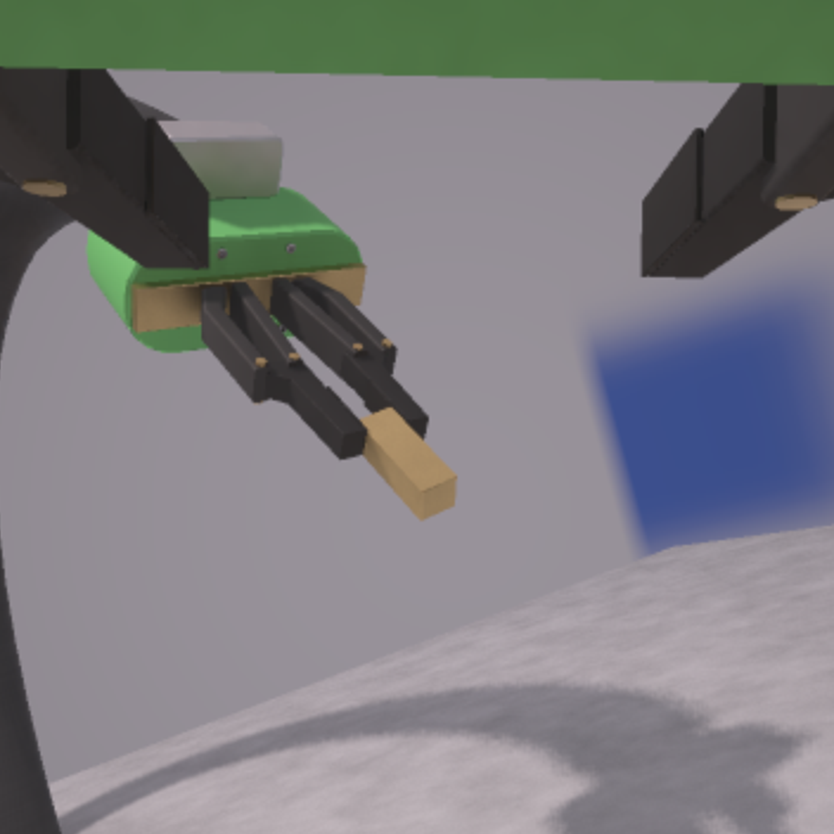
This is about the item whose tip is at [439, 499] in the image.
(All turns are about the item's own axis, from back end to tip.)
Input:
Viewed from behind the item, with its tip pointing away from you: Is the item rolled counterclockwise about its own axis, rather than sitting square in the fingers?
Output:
No

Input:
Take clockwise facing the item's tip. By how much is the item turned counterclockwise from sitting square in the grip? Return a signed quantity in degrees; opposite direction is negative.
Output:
12
